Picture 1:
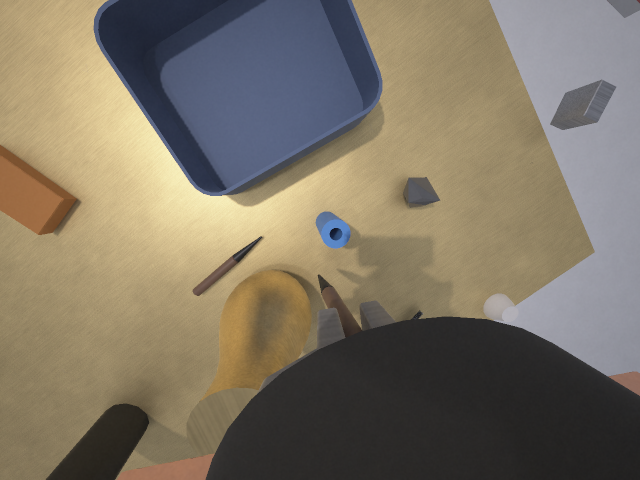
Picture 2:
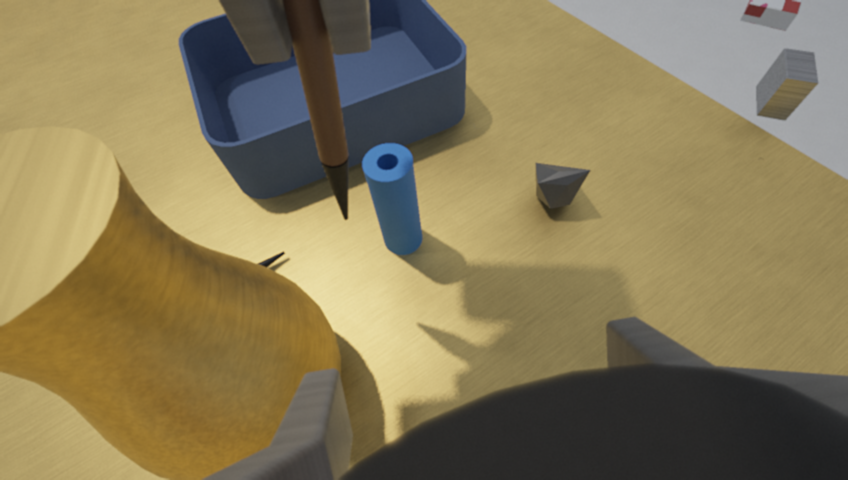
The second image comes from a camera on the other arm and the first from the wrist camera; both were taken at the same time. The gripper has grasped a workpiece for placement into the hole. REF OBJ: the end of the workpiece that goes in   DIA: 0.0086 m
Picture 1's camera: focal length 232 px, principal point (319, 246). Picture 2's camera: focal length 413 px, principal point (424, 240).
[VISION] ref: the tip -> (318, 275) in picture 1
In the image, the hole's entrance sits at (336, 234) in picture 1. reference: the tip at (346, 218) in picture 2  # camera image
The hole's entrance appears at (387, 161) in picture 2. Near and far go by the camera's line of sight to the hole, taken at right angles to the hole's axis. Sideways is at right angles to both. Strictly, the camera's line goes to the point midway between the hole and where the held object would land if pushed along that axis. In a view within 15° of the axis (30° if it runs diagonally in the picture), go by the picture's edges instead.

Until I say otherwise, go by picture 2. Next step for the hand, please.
Tilt the workpiece's back end 6° to the left, pivoting on its tip. Shift the workpiece 21.3 mm to the right and 23.6 mm away from the viewer. Then slide it straight in.
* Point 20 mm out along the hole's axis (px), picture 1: (340, 240)
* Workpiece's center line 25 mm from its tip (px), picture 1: (326, 288)
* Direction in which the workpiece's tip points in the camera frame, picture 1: [-0.19, -0.21, 0.96]
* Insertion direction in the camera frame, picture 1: [-0.08, -0.24, 0.97]
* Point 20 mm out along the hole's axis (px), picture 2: (379, 124)
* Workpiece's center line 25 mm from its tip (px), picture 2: (337, 172)
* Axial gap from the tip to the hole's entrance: 2.1 mm
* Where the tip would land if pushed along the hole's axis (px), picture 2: (347, 221)
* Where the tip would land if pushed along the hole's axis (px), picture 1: (318, 274)
